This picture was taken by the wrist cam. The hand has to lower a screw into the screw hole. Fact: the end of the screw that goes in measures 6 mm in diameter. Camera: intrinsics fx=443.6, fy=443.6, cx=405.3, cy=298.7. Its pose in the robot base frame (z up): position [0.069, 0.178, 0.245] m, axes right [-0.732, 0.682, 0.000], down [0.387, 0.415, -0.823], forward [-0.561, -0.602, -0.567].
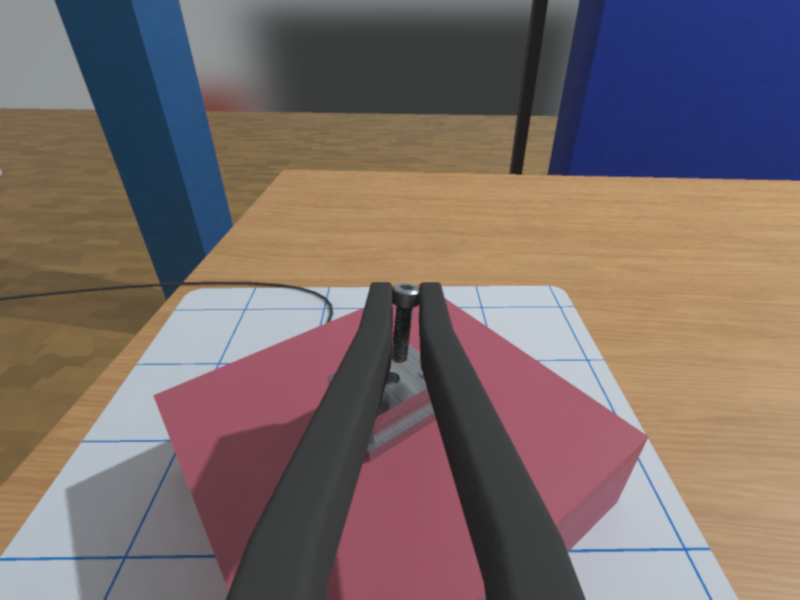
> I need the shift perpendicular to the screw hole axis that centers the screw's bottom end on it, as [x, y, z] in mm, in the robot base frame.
[3.2, -0.6, 0.0]

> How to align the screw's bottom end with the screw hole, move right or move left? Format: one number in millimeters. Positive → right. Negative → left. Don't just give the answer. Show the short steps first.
Leading end at [398, 359], screw hole at [391, 378]
Gap along the axis ≈ 7.5 mm
Pushed straight in, it lands at [399, 374]
Its miss has a component of 8.0 px right
Scale that way ≈ 2.8 px/mm
Offset = 8.0 / 2.8 = 2.9 mm
Answer: -2.9

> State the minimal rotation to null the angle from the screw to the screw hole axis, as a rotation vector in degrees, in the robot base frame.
[-5, 13, 0]

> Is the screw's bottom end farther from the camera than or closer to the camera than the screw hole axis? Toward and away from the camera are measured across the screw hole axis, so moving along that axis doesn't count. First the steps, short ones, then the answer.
Leading end at [398, 359], screw hole at [391, 378]
Gap along the axis ≈ 7.5 mm
Pushed straight in, it lands at [399, 374]
Its miss has a component of 3.3 px farther from the camera
Scale that way ≈ 1.99 px/mm
Offset = 3.3 / 1.99 = 1.7 mm
Answer: farther

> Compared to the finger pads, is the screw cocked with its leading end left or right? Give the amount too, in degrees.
left, 6 degrees

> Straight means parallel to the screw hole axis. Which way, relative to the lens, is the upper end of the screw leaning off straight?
Away from the lens

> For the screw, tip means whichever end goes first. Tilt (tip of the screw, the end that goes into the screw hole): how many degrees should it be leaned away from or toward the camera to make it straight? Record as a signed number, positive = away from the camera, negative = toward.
13°

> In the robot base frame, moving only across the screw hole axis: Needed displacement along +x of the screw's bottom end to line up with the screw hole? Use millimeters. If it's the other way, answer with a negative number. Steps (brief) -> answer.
Move right ≈ -2.9 mm, along [-0.75, 0.66, 0.00]
Move farther from the camera ≈ -1.6 mm, along [-0.66, -0.75, 0.00]
x: -2.9 × -0.75 + -1.6 × -0.66 = 3.2 mm
Answer: 3.2
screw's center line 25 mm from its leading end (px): [406, 292]
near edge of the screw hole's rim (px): [391, 384]
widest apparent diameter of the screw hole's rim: 18 px
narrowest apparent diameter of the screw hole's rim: 13 px
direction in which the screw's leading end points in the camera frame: [-0.10, 0.93, 0.37]
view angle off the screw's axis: 61 degrees
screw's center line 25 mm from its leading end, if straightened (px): [398, 300]
